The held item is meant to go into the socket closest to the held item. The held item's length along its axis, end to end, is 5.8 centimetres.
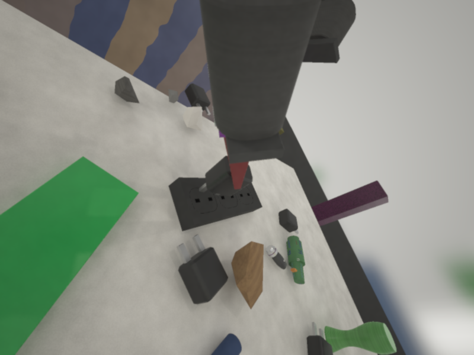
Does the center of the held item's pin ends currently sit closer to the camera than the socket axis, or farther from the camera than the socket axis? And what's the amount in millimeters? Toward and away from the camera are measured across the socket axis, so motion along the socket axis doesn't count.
2.4 mm farther

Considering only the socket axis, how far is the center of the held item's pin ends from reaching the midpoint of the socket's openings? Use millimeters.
10.8 mm

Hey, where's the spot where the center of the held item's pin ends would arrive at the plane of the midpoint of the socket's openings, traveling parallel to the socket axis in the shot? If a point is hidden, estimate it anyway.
[203, 195]

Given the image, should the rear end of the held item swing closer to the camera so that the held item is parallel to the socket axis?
no

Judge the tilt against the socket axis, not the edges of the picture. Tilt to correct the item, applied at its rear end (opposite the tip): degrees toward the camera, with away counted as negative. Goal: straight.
-5.4°

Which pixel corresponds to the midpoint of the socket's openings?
[204, 199]

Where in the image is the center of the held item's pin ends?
[208, 192]

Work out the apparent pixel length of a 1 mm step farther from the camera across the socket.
0.6

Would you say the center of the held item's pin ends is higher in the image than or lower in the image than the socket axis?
higher

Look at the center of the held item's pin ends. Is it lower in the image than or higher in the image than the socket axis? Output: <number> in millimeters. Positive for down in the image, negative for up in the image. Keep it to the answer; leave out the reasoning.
-4.8

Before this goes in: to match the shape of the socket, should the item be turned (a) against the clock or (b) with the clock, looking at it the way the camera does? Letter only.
a

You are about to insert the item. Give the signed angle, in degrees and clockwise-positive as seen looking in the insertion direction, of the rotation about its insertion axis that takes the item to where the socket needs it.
-17.7°

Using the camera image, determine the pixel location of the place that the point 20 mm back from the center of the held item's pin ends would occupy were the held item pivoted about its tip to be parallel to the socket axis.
[220, 185]

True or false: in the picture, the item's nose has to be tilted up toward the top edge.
True

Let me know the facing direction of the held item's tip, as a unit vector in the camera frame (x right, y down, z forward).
[-0.67, 0.48, 0.57]

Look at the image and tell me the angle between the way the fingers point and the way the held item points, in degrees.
41.6
